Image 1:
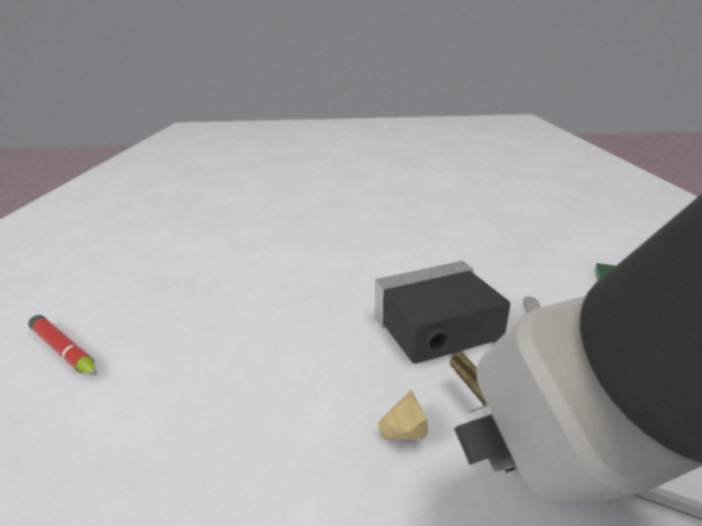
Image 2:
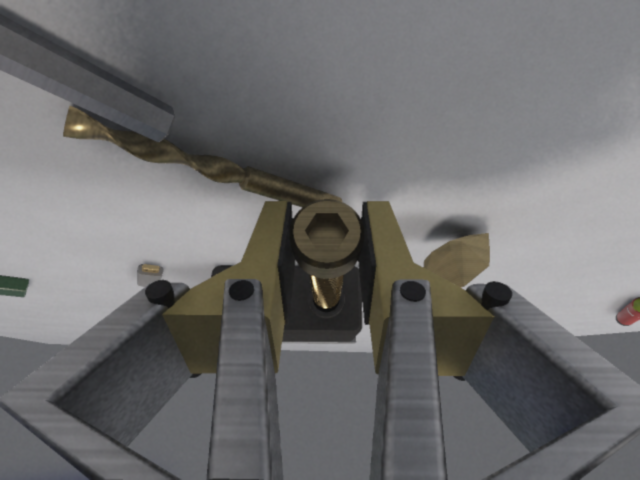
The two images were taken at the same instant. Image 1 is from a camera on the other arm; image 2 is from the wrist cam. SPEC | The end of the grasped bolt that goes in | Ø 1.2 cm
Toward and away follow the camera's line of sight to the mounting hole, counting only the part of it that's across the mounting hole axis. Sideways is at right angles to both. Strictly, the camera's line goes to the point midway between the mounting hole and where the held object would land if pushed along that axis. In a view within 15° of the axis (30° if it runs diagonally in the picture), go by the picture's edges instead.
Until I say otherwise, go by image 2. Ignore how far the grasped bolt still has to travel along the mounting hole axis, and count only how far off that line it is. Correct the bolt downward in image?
No

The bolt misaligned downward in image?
Yes
